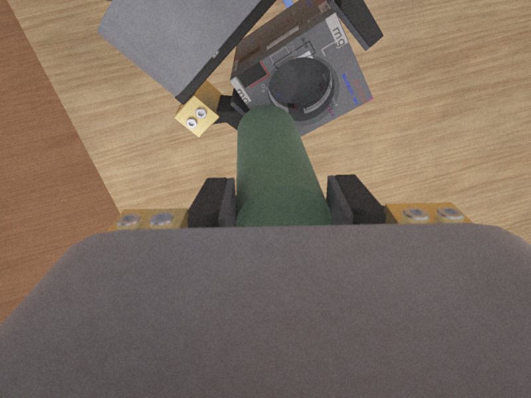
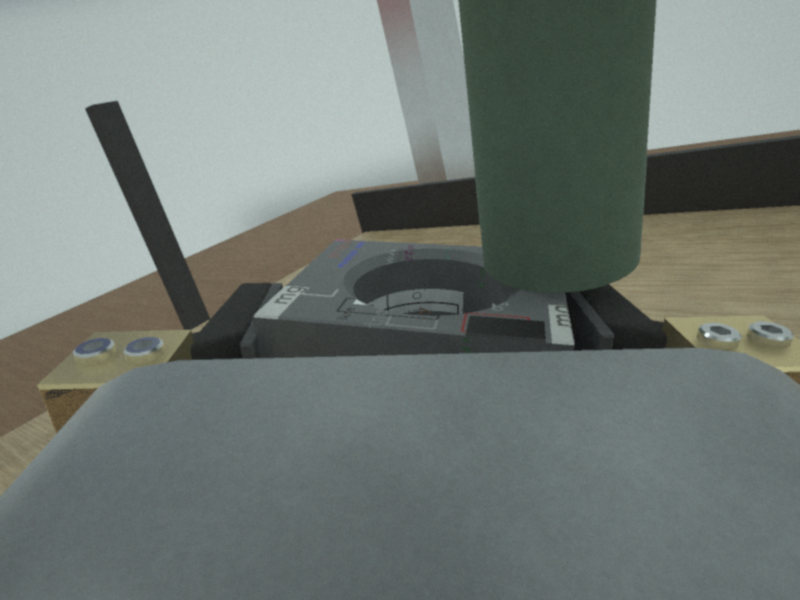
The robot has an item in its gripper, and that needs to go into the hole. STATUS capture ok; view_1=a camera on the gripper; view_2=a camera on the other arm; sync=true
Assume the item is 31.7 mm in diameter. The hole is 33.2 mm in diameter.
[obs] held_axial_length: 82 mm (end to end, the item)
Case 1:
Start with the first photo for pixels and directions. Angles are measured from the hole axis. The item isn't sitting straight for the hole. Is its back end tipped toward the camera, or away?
Toward
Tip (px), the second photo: (558, 256)
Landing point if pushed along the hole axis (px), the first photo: (266, 131)
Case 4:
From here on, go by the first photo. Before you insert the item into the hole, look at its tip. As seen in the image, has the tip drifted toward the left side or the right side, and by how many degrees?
The left side, 4.4 degrees
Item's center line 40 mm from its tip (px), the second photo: (554, 52)
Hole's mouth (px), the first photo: (301, 92)
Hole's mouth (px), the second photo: (431, 276)
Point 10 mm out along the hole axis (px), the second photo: (431, 231)
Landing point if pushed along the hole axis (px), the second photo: (556, 268)
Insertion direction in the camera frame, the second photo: [0.02, 0.91, 0.41]
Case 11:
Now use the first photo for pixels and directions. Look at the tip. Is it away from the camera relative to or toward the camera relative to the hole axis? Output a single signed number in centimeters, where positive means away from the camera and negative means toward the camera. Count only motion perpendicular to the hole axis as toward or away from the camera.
1.9
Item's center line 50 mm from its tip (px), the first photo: (275, 179)
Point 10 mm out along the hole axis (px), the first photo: (303, 101)
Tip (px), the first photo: (266, 134)
